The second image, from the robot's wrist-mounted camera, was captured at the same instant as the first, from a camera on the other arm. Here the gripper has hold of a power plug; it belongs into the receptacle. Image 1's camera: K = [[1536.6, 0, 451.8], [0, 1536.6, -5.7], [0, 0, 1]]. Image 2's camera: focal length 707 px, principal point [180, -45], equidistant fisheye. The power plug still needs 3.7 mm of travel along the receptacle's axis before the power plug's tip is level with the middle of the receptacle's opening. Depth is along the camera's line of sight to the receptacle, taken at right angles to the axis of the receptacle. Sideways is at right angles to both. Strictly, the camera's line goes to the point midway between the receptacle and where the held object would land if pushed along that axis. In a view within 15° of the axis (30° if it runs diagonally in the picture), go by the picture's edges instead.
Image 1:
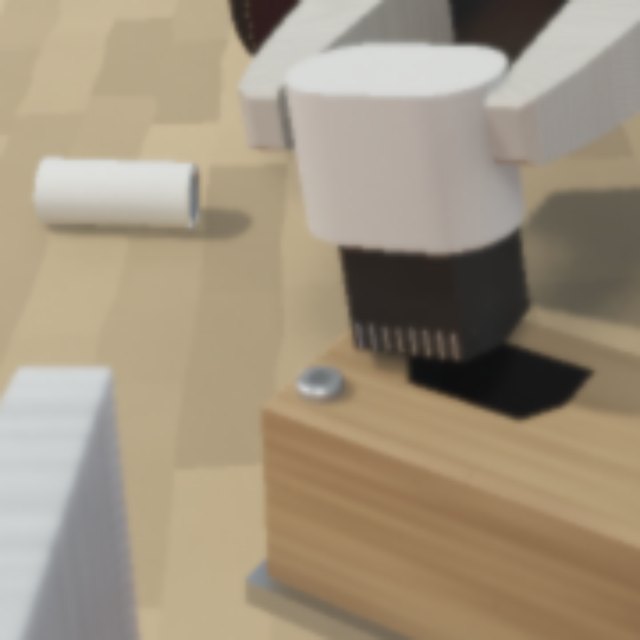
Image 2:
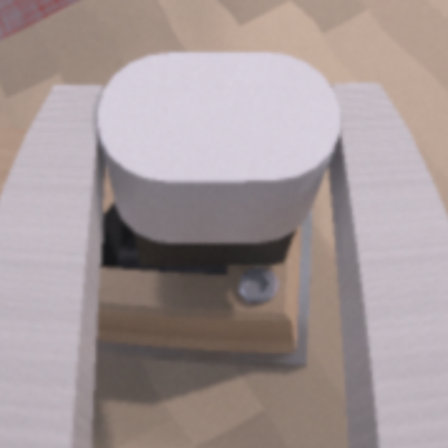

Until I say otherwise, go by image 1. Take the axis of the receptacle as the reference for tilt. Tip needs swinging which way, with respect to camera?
Away from the camera.
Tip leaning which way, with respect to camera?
Toward the camera.
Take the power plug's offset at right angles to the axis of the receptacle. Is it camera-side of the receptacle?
No.
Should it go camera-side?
Yes.
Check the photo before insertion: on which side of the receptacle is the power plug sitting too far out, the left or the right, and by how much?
The left, 8 mm
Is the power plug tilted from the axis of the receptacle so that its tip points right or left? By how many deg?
Right, 8°
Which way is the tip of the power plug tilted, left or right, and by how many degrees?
Right, 8 degrees
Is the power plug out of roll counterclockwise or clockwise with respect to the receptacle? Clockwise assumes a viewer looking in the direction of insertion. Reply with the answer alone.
Counterclockwise
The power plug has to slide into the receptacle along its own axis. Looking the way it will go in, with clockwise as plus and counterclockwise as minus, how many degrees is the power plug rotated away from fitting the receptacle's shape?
-6°
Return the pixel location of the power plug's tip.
[431, 329]
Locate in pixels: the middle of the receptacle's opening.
[490, 373]
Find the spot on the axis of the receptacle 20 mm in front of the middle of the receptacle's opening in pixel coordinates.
[493, 239]
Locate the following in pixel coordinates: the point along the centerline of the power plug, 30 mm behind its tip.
[401, 120]
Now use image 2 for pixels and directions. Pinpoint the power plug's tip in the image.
[212, 226]
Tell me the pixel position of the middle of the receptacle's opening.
[162, 231]
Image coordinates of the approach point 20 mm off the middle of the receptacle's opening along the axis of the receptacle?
[137, 182]
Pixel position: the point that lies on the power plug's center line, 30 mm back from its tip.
[217, 141]
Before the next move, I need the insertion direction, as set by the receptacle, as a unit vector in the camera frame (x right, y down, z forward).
[0.16, 0.69, 0.71]
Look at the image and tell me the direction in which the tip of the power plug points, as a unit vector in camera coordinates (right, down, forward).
[0.01, 0.69, 0.72]
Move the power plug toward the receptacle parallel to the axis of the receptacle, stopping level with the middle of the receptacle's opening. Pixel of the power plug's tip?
[214, 234]
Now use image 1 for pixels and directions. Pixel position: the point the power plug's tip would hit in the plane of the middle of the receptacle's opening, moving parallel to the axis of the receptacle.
[431, 352]
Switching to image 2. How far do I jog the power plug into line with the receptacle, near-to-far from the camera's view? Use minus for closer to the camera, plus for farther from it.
+4 mm
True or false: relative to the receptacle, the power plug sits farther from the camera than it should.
False
